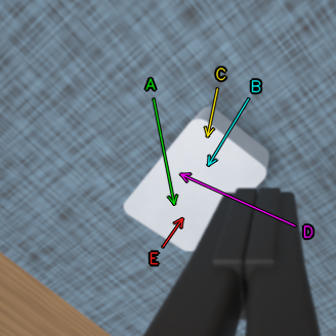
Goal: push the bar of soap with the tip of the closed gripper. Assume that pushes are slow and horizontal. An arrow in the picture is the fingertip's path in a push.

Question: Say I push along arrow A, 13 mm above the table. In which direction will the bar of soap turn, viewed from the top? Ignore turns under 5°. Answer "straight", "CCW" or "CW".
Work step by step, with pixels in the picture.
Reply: The push goes from (153, 99) to (174, 204).
In the picture, it goes mostly down.
The center of mass is at (198, 181).
The push's line passes left of the center of mass.
Pushing down, left of the center of mass, turns it counterclockwise.
Answer: CCW
